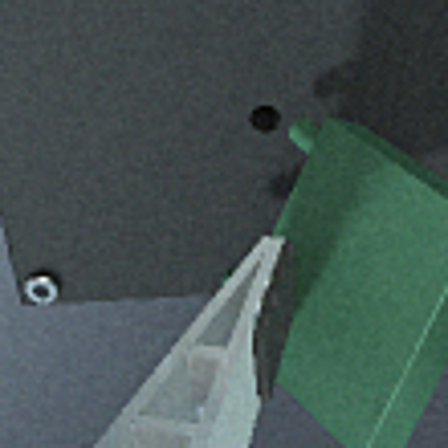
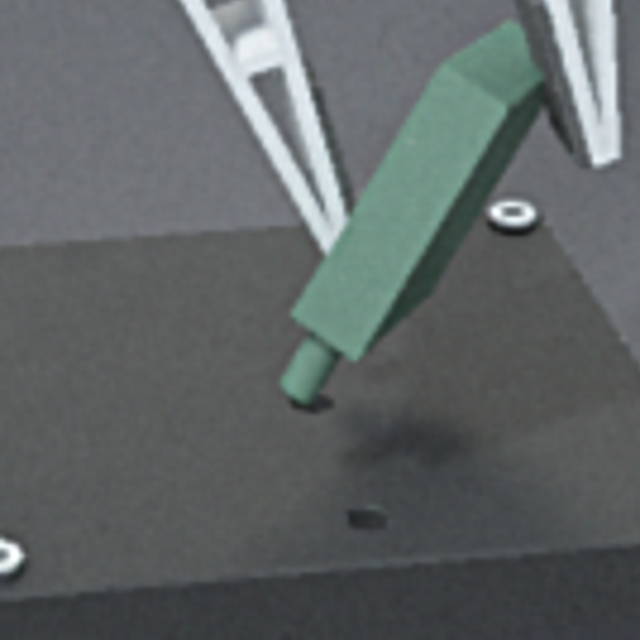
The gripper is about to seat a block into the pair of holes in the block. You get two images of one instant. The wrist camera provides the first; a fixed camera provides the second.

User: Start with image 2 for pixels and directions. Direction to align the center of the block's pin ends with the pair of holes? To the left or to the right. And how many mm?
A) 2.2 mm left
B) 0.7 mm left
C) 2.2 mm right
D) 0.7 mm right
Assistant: C

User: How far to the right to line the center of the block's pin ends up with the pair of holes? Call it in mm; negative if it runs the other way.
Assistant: +2.2

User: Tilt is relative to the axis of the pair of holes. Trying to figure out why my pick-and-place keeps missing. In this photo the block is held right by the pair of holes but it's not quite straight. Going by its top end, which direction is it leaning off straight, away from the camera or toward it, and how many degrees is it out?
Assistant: Away from the camera, 7.1°

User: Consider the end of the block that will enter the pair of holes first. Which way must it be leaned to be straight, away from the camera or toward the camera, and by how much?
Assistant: Away from the camera, 7.1°

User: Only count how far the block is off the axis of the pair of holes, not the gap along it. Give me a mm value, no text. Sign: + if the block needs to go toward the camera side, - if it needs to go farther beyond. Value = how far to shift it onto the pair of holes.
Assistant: 3.2

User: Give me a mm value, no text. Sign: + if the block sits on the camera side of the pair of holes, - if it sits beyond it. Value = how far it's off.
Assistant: -3.2

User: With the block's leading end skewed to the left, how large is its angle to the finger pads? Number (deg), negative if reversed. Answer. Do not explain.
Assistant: +46.9

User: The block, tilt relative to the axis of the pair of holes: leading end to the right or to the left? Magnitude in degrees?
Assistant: Left, 29.0 degrees

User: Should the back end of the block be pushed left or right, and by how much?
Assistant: Left, 29.0°

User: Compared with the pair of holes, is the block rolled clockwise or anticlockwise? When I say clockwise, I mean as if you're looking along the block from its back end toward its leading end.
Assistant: Clockwise

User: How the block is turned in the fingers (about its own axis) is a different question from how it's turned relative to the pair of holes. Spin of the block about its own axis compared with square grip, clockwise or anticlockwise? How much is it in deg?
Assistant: Clockwise, 32.1 degrees

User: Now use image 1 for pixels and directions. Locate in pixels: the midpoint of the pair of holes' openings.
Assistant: (268, 188)

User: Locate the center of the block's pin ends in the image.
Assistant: (264, 203)

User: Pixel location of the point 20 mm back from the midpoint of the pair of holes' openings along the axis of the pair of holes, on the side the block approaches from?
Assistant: (276, 253)

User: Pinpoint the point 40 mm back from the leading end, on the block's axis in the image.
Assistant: (411, 326)

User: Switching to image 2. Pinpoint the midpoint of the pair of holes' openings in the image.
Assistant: (338, 458)

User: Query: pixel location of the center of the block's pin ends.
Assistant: (323, 370)

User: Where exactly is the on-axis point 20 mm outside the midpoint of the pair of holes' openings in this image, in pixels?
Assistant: (342, 310)

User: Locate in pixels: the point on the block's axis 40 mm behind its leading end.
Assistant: (484, 102)

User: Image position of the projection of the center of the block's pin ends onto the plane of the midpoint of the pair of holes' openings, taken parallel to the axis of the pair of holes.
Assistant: (321, 445)

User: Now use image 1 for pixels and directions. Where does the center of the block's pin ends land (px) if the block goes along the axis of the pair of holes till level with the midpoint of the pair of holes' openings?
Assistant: (260, 172)

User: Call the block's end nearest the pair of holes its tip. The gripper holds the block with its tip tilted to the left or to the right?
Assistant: The tip is tilted to the left.

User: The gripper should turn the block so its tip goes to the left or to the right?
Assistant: So the tip goes to the right.
